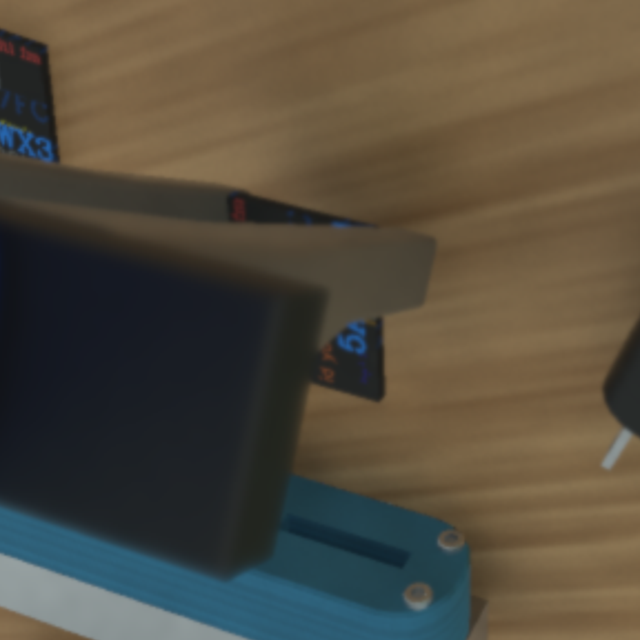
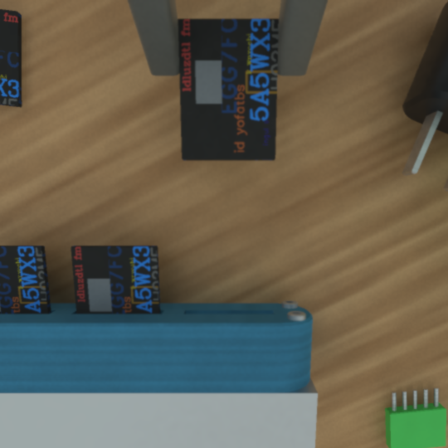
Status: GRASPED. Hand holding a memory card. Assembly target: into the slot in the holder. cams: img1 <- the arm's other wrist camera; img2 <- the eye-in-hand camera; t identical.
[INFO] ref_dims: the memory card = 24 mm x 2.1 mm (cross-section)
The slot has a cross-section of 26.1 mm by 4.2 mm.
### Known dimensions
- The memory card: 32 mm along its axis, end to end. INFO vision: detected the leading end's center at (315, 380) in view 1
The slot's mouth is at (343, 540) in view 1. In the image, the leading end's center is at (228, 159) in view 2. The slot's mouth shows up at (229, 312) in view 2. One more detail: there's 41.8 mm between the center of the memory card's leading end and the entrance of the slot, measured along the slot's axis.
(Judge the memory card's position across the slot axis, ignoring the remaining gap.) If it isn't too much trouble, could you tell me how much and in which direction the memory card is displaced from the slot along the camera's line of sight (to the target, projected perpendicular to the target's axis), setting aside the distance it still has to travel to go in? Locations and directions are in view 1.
4.2 mm toward the camera
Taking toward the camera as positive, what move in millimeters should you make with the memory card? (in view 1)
-4.2 mm
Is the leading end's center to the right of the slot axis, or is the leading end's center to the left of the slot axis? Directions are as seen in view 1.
left
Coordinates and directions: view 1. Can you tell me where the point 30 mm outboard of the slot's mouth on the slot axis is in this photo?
(335, 417)
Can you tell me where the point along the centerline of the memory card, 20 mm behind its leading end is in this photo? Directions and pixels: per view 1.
(307, 278)
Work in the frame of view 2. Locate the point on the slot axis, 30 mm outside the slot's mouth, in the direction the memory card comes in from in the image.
(228, 206)
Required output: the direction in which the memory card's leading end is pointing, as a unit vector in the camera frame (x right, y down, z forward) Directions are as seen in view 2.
[0.00, 0.98, 0.22]
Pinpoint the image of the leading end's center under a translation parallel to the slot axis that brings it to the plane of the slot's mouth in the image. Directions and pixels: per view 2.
(228, 316)
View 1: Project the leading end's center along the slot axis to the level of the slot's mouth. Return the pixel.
(330, 559)
